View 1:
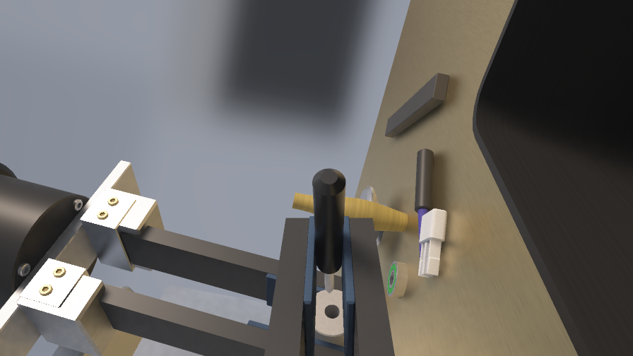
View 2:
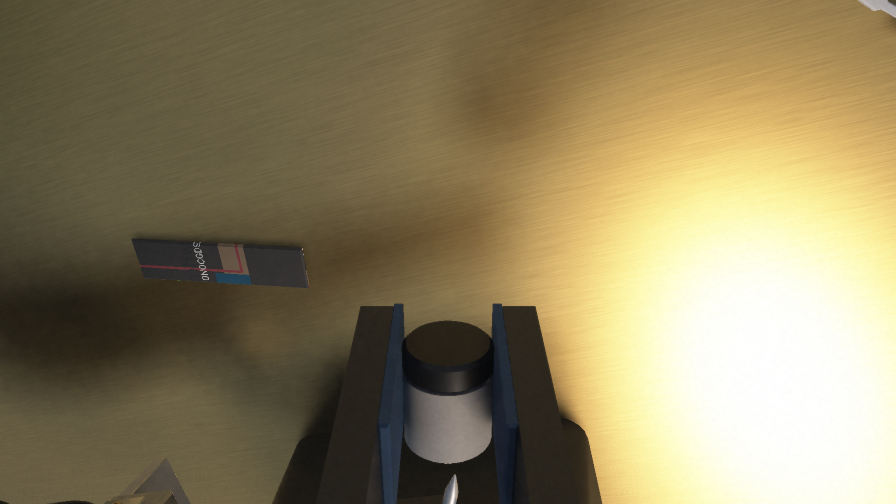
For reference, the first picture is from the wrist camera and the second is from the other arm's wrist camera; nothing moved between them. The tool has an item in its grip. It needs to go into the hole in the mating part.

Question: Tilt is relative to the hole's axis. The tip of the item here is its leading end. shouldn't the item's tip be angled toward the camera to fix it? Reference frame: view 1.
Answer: yes
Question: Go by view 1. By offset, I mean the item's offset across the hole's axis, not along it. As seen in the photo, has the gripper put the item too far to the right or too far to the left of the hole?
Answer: It has put it too far to the left.
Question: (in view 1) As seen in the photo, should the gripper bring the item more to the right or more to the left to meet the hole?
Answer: It should bring it more to the right.
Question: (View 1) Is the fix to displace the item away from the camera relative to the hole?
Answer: No
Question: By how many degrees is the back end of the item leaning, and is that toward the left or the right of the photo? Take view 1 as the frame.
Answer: 2°, toward the left.
